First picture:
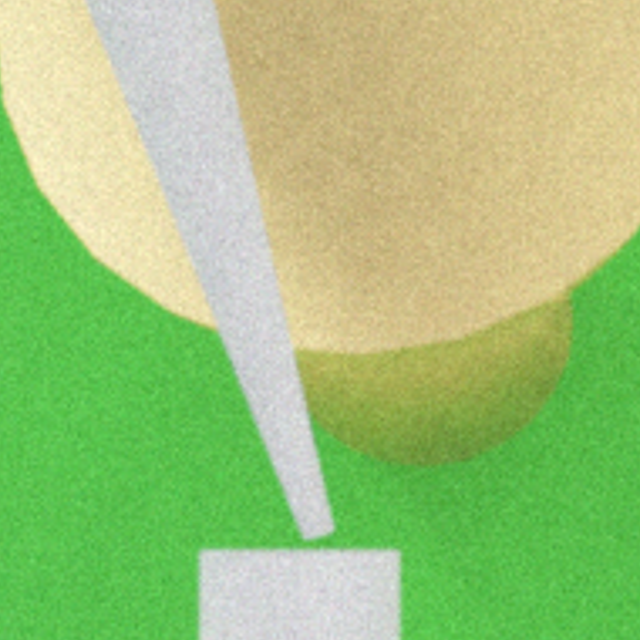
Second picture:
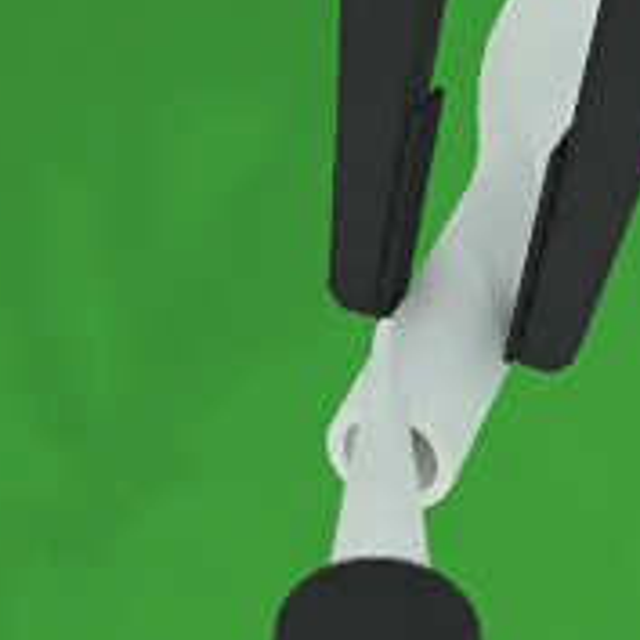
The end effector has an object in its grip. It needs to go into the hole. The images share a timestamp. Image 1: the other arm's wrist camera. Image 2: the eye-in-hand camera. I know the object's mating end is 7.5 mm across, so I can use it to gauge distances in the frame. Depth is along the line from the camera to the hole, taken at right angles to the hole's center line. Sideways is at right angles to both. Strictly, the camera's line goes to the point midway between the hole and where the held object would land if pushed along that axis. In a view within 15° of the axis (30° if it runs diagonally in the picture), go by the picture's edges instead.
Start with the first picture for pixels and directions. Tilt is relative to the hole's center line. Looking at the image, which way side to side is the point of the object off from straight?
Right
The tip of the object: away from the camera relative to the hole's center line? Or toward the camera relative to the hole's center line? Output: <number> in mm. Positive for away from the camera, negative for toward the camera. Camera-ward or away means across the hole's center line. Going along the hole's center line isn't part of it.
-13.4
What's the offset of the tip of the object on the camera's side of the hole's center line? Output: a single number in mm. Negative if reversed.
13.4
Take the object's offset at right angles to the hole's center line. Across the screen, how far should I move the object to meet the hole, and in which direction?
0.9 mm to the left
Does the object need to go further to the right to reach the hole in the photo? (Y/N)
N
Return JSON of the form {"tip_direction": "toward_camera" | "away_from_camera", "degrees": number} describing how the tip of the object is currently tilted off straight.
{"tip_direction": "away_from_camera", "degrees": 7}
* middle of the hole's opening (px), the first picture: (300, 550)
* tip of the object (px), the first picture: (318, 534)
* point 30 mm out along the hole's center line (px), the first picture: (301, 4)
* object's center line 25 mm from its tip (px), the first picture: (155, 16)
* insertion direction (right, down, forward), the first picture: [0.00, 1.00, 0.04]
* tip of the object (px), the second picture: (386, 326)
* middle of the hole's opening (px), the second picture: (390, 456)
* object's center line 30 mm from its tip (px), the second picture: (380, 560)
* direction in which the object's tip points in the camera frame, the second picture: [-0.03, -0.65, 0.76]
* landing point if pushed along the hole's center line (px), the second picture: (389, 321)
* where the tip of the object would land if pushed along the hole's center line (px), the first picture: (318, 549)
